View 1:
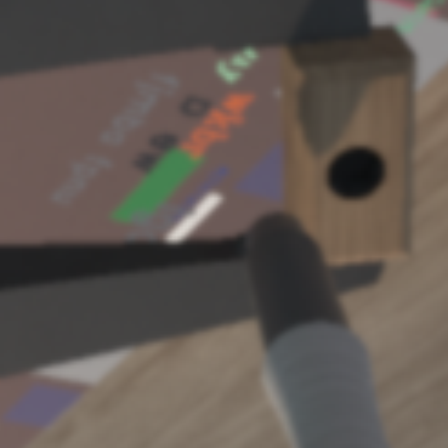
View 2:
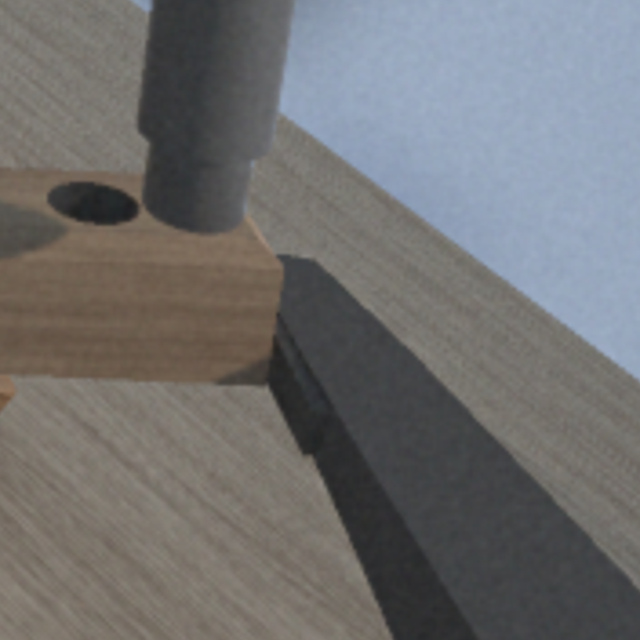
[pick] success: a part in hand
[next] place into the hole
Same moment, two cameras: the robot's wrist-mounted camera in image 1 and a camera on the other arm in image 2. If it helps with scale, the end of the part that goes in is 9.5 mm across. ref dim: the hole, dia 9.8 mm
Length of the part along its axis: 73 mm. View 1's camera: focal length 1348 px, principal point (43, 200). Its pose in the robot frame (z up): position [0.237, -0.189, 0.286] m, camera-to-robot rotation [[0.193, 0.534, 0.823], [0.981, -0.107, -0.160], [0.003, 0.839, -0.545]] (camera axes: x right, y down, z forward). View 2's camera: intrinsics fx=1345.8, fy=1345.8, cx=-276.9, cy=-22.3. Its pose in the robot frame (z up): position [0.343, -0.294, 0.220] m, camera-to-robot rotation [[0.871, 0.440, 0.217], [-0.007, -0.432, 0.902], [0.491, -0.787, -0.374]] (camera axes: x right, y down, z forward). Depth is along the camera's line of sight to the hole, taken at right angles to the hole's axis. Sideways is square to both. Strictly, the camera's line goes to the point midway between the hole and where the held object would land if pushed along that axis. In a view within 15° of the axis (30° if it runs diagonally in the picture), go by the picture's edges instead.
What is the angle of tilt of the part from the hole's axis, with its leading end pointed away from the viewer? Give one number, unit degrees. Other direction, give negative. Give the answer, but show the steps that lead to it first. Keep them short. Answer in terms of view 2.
If it were straight, the part would be seen about 64° from end-on
It's seen about 62° from end-on
Its back end leans 64 - 62 = 2° toward the viewer, so its leading end points away from the viewer
Answer: 2
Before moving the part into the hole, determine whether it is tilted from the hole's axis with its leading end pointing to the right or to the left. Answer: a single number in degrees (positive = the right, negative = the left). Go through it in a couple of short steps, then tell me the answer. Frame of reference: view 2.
Leading end at (192, 209)
10 mm back along its center line: (205, 114)
If it were straight, that would be at (205, 113)
The difference has a component of 0.5 px to the right
At about 11.47 px/mm, that's 0.5 / 11.47 = 0.0 mm
Its back end leans asin(0.0 / 10) = 0° that way
Answer: 0
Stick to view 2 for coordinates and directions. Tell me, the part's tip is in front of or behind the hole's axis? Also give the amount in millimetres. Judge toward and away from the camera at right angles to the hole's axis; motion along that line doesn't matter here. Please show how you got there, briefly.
View 2: leading end at (192, 209), hole at (93, 202)
View 1: leading end at (275, 237), hole at (355, 173)
Let g be the gap along the axis, d the offset away from view 2's camera, and s the offset to the right in view 2
s ≈ 9.5 mm
In view 2 it looks 0.8 mm out along the axis: 0.89 g + 0.45 d - 0.02 s = 0.8
In view 1 it looks -15.3 mm across the axis (right is positive): 0.76 d - 0.65 s = -15.3
Solving: g = 7.2 mm, d = -12.0 mm
Answer: 12.0 mm in front
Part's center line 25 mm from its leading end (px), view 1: (302, 324)
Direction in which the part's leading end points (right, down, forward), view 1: [0.00, -0.46, 0.89]
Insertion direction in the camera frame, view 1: [-0.03, -0.46, 0.89]
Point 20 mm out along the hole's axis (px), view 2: (112, 28)
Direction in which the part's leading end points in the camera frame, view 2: [0.00, 0.94, 0.35]
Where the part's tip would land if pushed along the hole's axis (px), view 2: (183, 274)
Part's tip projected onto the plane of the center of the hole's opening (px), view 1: (267, 215)
